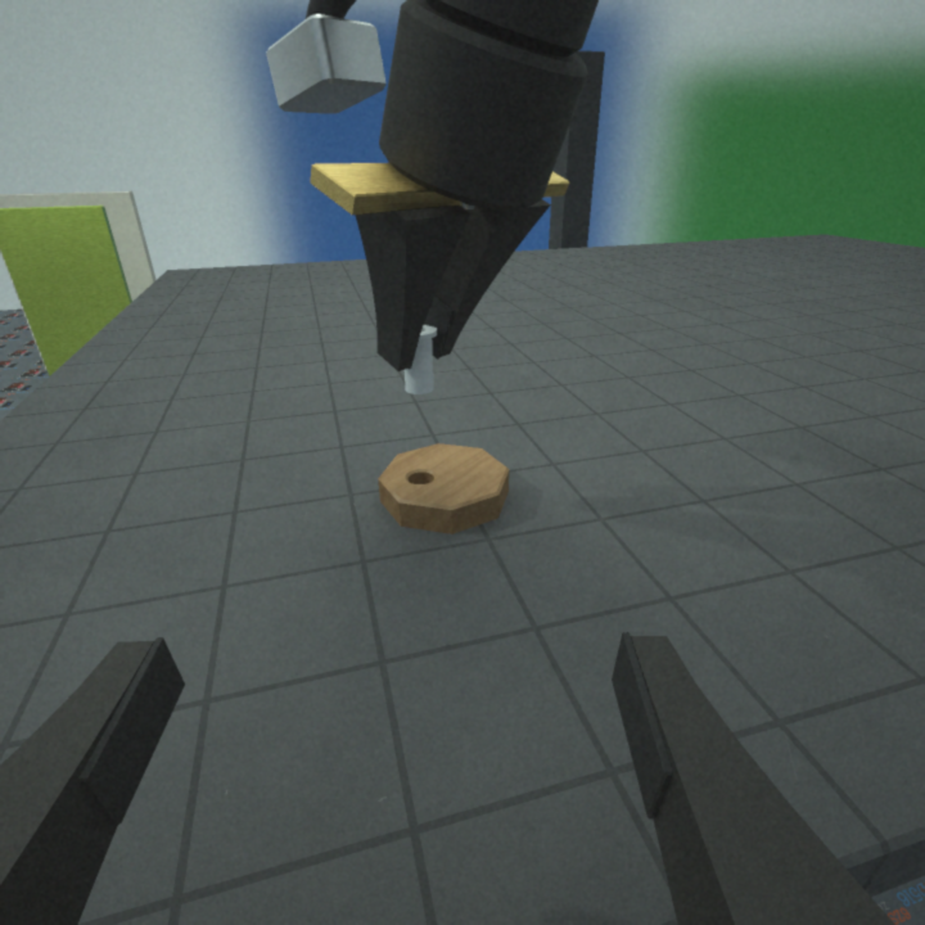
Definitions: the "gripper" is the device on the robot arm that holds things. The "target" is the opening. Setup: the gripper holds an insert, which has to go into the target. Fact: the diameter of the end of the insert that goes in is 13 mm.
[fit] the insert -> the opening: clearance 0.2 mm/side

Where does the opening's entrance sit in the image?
(420, 476)
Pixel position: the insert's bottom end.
(419, 389)
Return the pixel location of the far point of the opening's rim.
(420, 469)
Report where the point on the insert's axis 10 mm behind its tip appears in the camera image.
(418, 368)
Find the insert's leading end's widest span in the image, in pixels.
28
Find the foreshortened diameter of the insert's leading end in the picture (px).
10
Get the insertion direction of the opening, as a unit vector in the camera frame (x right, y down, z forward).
[0.01, 0.88, 0.48]
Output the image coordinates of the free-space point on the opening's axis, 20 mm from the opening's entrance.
(418, 440)
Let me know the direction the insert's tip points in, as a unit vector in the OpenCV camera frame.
[0.01, 0.88, 0.48]
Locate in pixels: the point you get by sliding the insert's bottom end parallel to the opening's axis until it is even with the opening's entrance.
(424, 478)
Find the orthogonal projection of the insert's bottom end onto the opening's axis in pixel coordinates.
(415, 387)
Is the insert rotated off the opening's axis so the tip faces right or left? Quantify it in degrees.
0°
